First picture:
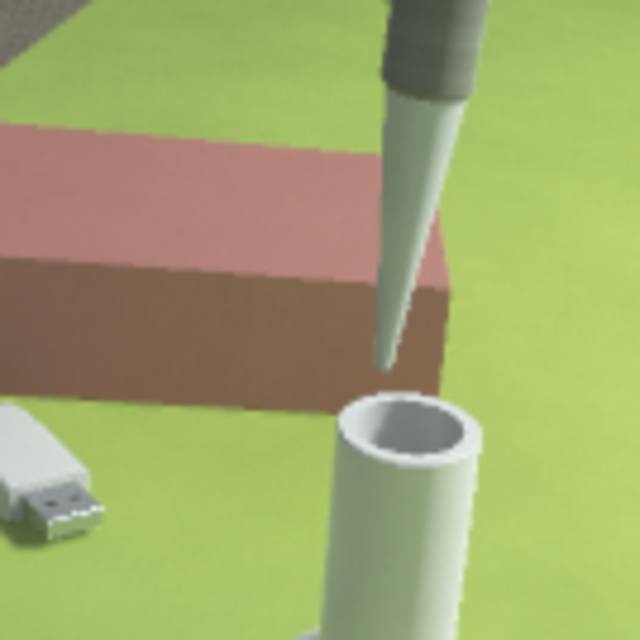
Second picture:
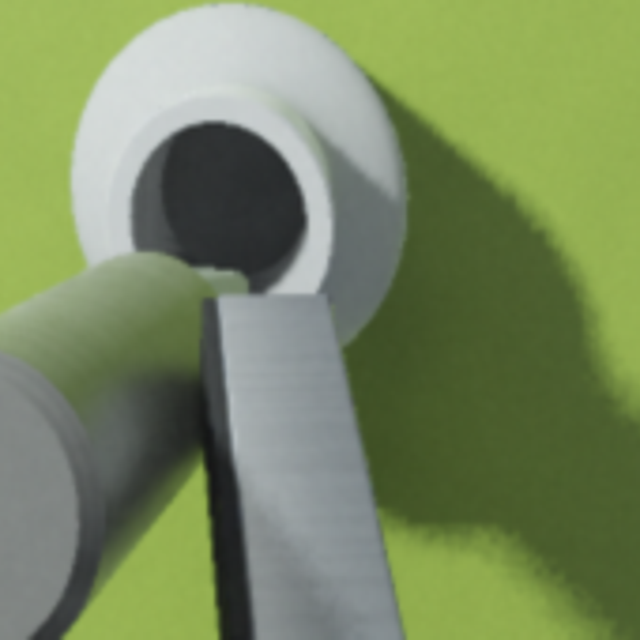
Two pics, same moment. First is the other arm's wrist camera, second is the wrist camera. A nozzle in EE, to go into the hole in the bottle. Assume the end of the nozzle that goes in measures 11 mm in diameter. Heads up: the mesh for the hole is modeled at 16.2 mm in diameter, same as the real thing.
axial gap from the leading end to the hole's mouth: 8.7 mm
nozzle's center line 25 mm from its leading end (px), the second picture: (186, 327)
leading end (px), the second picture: (236, 287)
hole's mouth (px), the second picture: (218, 220)
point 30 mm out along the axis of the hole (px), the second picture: (200, 252)
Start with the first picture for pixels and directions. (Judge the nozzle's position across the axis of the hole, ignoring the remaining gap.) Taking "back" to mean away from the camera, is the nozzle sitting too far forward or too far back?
too far back
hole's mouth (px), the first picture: (409, 426)
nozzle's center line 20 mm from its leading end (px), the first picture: (403, 233)
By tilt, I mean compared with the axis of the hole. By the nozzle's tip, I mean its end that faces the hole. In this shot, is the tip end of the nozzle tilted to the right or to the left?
It's tilted to the left.
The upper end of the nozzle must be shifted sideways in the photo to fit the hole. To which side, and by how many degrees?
Left, 3°
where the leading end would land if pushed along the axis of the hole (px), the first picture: (377, 420)
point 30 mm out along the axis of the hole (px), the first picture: (429, 234)
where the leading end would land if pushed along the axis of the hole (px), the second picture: (239, 275)
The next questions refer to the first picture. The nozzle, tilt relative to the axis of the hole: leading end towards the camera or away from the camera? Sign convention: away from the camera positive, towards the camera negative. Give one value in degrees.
-5
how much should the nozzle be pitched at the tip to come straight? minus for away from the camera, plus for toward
-5°
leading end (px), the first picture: (382, 366)
